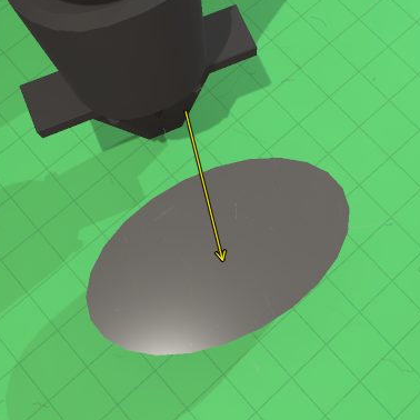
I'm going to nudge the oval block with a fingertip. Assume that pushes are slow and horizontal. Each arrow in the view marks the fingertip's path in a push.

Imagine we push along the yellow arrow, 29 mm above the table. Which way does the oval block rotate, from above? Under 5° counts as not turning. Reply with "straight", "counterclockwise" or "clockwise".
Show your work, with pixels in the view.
The push goes from (185, 111) to (222, 260).
In the view, it goes mostly down.
The center of mass is at (222, 258).
The push's line passes through the center of mass.
Pushing down, through the center of mass, slides it with almost no turn.
Answer: straight
